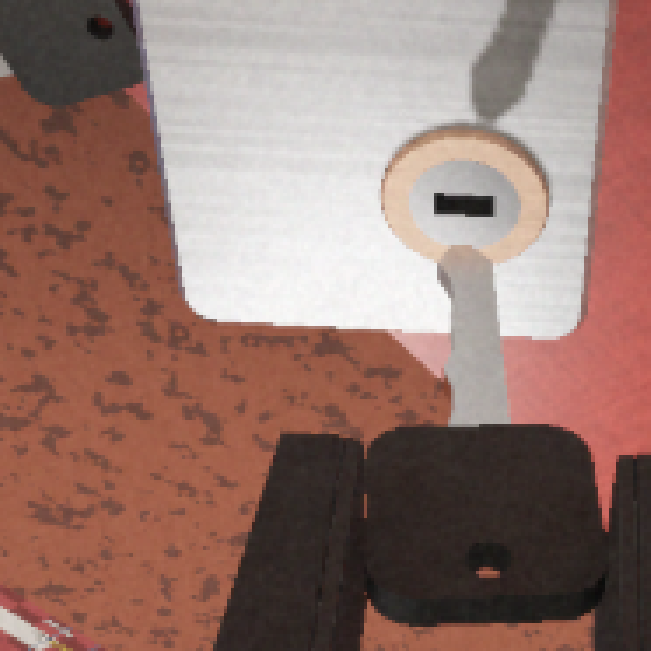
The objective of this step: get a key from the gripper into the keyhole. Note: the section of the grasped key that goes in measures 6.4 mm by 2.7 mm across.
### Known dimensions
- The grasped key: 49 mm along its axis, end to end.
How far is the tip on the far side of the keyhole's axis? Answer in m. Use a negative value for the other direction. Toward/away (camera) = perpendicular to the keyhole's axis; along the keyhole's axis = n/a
0.000

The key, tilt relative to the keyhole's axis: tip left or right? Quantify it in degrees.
Left, 6°

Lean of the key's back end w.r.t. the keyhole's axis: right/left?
Right

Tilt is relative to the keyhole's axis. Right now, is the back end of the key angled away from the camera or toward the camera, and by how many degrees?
Toward the camera, 3 degrees

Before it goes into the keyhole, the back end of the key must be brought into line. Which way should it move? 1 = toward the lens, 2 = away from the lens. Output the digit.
2

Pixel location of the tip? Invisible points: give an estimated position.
x=460, y=254

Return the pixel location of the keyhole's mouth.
x=465, y=205

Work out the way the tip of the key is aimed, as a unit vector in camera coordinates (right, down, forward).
[-0.11, -0.69, 0.71]

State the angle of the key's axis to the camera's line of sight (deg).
37°

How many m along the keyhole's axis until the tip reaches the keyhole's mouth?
0.008 m

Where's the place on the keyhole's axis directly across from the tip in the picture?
x=460, y=254

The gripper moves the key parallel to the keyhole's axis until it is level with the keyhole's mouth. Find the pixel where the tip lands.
x=465, y=205
